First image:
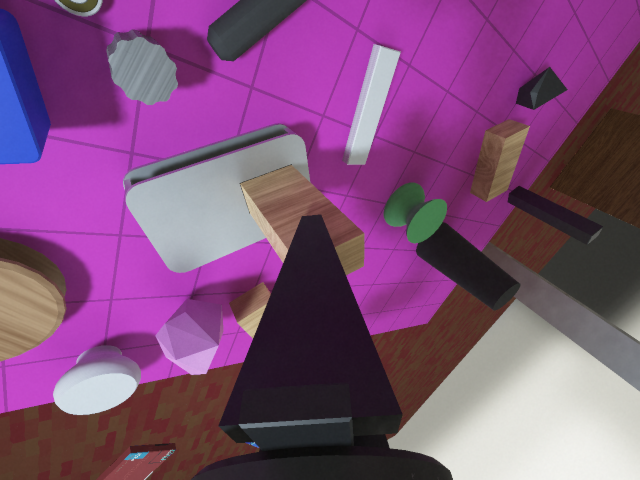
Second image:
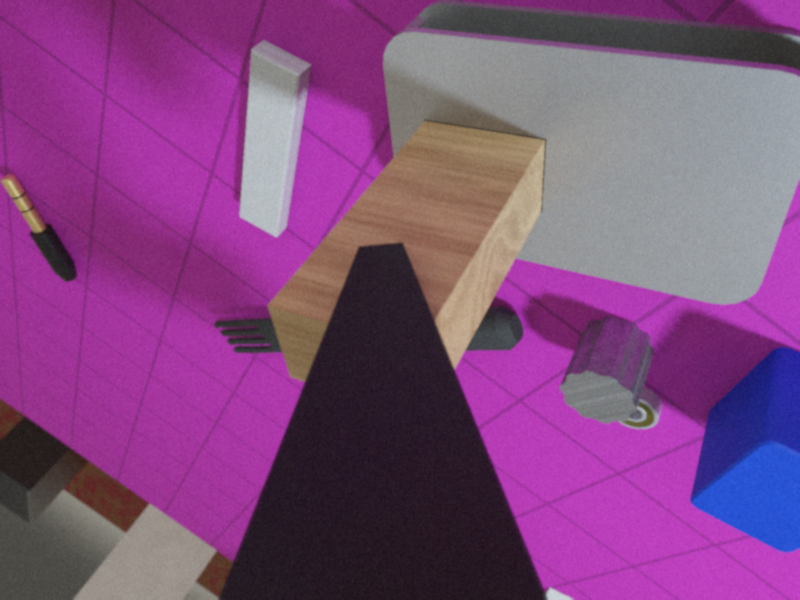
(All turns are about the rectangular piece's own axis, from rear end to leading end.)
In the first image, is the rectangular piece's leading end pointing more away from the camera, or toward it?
Away
